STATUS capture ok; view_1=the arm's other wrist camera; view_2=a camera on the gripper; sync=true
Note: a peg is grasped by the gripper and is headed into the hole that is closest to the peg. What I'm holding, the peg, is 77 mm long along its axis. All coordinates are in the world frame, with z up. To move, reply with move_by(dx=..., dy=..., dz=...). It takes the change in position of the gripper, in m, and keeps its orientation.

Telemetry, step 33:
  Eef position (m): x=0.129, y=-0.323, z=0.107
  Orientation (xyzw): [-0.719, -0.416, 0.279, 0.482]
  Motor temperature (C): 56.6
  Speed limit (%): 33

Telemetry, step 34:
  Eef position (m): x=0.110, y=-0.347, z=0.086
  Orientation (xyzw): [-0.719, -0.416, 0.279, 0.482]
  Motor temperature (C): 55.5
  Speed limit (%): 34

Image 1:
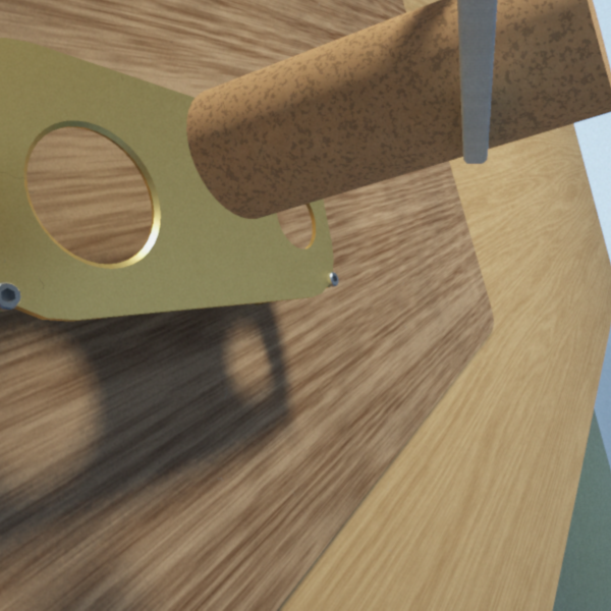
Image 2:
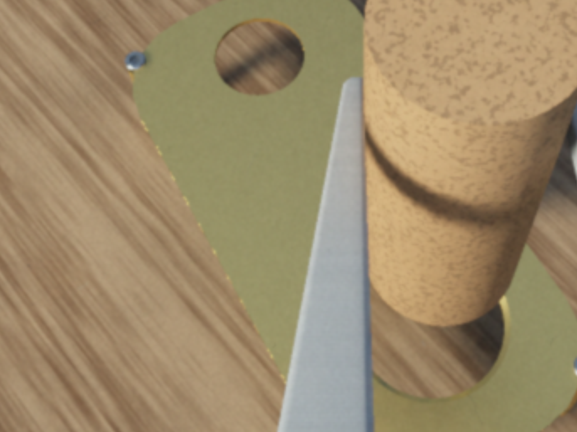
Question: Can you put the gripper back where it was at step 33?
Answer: move_by(dx=0.019, dy=0.024, dz=0.021)
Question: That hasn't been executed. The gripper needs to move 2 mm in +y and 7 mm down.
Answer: move_by(dx=0.000, dy=0.002, dz=-0.007)
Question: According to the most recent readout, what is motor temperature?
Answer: 55.5 C
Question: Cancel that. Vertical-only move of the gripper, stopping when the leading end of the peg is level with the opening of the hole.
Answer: move_by(dx=0.000, dy=0.000, dz=-0.036)
